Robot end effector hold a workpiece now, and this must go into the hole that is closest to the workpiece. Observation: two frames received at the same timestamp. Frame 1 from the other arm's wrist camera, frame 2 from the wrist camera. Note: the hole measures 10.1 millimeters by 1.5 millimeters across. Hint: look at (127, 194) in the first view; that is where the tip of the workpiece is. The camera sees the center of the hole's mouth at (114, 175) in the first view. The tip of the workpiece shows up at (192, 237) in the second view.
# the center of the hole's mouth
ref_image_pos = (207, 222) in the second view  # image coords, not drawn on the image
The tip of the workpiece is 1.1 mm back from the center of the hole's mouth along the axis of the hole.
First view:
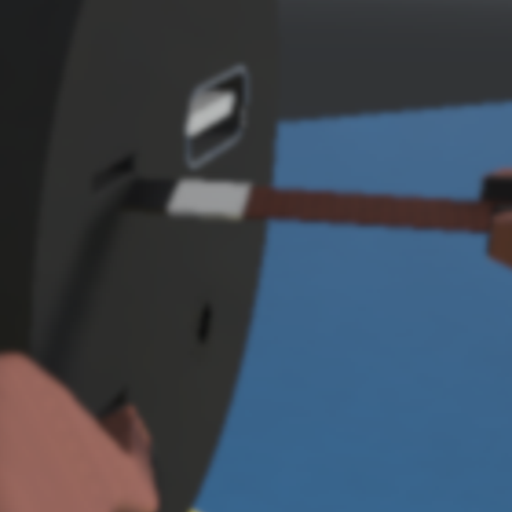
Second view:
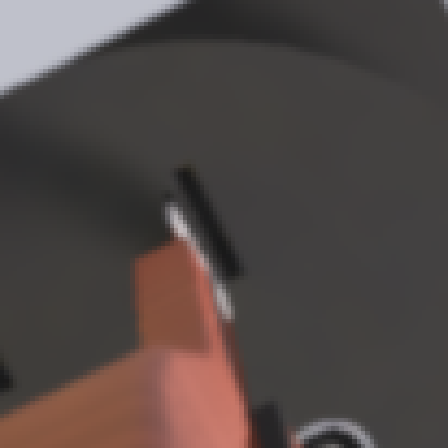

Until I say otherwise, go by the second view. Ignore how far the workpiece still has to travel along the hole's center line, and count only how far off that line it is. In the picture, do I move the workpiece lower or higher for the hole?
Move it higher in the picture.
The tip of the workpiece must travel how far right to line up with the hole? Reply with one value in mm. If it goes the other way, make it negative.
1
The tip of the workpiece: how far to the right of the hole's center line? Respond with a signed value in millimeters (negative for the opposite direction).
-1
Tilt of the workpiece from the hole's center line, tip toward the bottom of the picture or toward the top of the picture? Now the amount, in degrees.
Up, 10°
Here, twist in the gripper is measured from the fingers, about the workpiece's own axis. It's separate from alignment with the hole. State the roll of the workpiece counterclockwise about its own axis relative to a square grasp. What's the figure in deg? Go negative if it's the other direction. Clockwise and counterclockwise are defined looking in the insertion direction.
2
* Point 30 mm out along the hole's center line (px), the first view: (471, 218)
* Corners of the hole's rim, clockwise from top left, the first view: (92, 179), (135, 155), (134, 172), (92, 197)
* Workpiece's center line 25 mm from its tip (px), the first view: (426, 213)
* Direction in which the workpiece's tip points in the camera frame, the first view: [-0.99, -0.10, 0.12]
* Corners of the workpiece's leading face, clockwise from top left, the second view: (164, 192), (168, 190), (221, 281), (216, 283)
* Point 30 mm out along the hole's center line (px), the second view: (191, 261)
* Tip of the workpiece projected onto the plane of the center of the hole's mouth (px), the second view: (193, 236)
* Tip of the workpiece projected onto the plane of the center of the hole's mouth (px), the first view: (115, 192)
